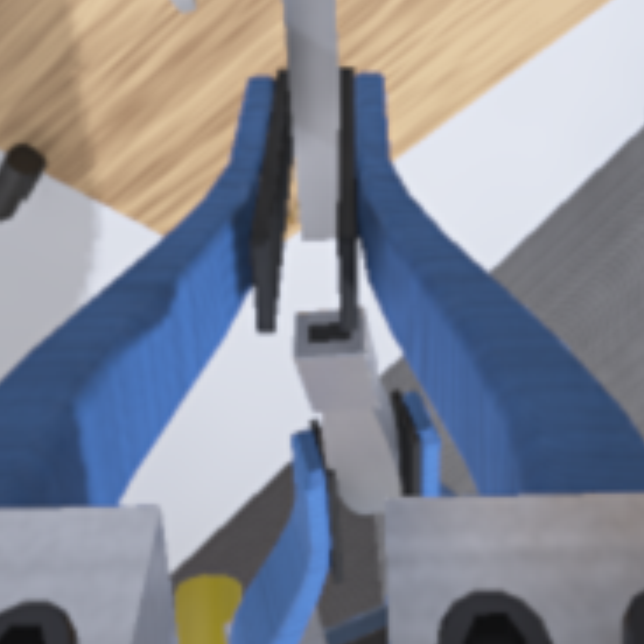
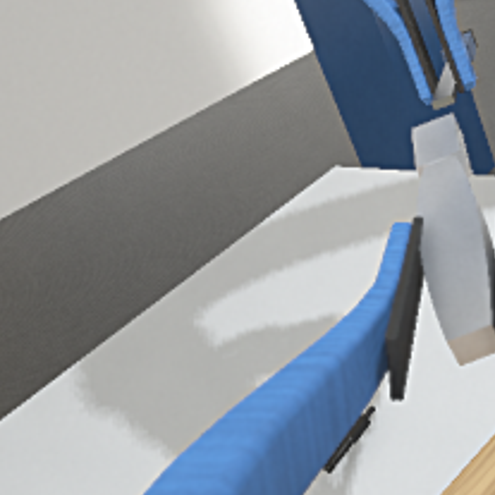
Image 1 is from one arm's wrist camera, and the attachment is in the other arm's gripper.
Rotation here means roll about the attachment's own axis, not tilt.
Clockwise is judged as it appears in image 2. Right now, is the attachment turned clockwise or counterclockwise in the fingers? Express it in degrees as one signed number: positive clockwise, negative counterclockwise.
-17.7
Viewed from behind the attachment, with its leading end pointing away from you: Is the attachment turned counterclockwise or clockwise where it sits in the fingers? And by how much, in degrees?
Counterclockwise, 17.7°
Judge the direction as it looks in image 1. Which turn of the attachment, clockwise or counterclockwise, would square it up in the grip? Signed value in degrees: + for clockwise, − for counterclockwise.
-17.7
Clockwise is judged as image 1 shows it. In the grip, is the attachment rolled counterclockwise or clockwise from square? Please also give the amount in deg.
Clockwise, 17.7°
